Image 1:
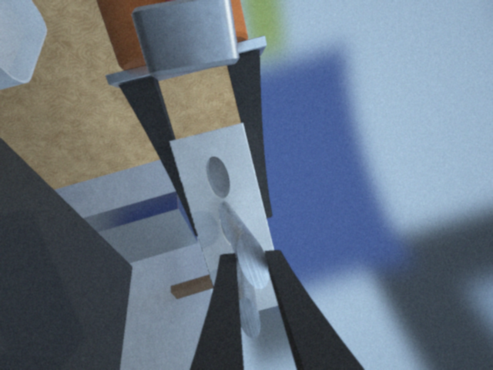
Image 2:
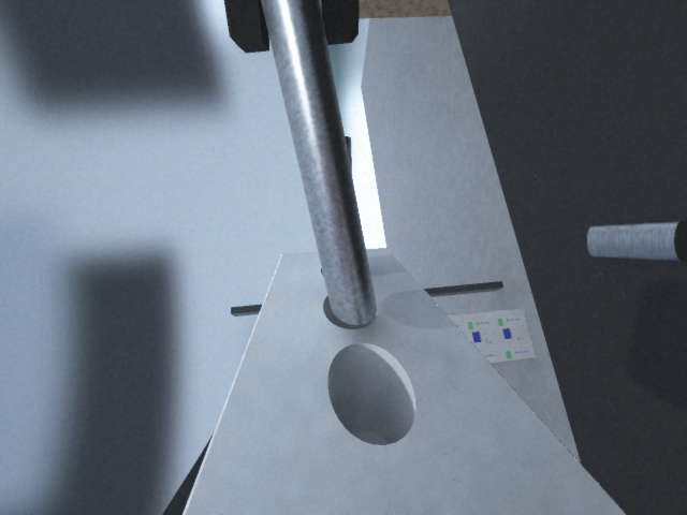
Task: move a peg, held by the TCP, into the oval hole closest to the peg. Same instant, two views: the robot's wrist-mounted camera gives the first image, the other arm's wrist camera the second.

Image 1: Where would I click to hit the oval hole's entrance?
(231, 227)
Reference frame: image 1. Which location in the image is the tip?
(228, 218)
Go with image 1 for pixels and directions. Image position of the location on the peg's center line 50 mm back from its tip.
(244, 247)
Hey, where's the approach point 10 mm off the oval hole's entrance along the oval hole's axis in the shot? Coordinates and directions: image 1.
(231, 233)
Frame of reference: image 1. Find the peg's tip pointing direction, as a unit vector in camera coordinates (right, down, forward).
[-0.21, -0.12, 0.97]
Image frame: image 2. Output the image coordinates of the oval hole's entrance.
(349, 305)
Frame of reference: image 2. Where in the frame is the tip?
(352, 303)
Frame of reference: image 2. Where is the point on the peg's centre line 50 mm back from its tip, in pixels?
(305, 76)
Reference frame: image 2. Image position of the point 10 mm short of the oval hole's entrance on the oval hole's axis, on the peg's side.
(348, 269)
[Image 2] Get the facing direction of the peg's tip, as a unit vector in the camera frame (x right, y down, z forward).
[0.20, 0.94, 0.26]
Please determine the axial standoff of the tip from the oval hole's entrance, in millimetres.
4 mm
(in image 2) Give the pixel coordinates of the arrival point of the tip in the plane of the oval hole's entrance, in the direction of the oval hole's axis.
(352, 317)
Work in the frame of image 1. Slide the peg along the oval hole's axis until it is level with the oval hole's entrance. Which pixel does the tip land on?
(228, 217)
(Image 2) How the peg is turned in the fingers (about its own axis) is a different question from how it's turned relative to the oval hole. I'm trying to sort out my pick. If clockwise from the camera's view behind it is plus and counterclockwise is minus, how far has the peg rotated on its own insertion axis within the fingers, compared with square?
-16°
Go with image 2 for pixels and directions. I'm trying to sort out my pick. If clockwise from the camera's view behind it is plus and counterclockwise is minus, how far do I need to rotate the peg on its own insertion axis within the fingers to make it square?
16°
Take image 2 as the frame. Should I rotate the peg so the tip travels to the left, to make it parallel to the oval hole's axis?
Yes
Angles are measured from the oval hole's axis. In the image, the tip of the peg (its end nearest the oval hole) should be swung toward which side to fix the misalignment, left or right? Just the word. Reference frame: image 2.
left
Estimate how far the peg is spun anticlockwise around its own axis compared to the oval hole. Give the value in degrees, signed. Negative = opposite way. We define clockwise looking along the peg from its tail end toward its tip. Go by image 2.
5
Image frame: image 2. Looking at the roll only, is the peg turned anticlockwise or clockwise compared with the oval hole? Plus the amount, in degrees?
Anticlockwise, 5°
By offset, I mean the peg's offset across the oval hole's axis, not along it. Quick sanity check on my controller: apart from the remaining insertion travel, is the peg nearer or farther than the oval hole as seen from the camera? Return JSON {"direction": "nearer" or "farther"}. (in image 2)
{"direction": "nearer"}
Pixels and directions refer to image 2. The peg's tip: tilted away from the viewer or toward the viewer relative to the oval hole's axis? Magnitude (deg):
Away, 1°
